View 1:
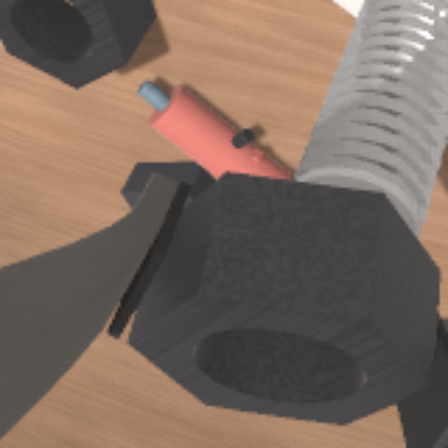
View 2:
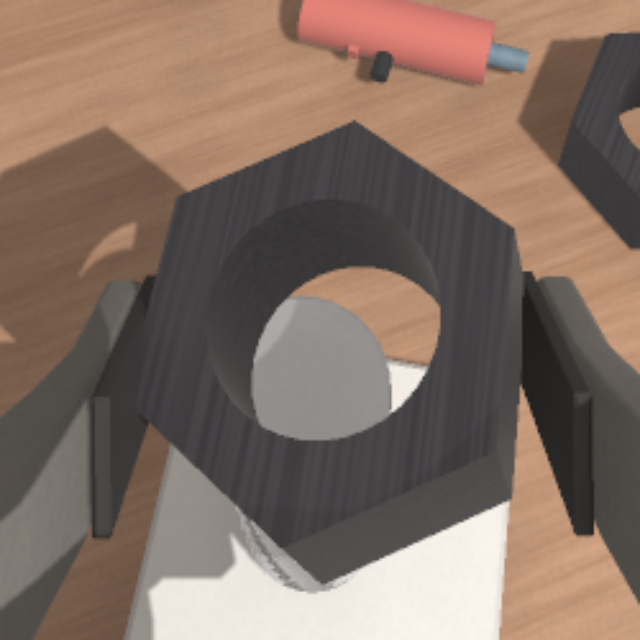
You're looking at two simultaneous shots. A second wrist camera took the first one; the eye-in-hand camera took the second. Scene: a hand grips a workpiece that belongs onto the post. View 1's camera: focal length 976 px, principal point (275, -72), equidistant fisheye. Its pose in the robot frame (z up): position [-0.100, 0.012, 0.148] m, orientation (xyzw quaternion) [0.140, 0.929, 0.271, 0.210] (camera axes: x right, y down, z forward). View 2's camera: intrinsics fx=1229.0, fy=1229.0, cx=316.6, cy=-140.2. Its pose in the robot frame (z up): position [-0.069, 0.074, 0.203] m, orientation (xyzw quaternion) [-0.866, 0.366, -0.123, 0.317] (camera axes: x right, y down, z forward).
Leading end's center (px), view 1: (298, 251)
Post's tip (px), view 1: (352, 219)
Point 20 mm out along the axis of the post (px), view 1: (309, 339)
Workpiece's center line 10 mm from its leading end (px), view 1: (287, 318)
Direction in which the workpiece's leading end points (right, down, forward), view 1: [0.15, -0.63, 0.76]
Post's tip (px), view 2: (300, 384)
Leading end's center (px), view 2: (355, 371)
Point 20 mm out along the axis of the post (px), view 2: (293, 317)
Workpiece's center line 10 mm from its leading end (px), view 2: (336, 338)
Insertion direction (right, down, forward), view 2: [0.02, 0.64, 0.77]
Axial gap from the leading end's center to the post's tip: 1.00 cm
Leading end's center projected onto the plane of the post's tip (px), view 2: (354, 402)
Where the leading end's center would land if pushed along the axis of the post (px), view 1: (320, 194)
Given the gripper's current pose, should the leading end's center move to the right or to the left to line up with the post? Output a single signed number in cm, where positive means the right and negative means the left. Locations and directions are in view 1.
0.52
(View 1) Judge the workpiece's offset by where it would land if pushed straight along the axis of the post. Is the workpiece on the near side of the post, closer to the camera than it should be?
Yes
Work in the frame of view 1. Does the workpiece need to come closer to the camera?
No.
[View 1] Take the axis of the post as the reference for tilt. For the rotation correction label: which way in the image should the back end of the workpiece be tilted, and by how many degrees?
Left, 10°
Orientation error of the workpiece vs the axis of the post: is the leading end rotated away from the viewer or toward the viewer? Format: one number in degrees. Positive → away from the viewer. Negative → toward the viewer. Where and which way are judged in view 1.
-2
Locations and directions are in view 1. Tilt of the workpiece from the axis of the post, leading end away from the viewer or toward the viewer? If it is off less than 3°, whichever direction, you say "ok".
ok
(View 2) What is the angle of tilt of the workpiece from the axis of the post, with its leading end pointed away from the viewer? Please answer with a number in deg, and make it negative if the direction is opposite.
0
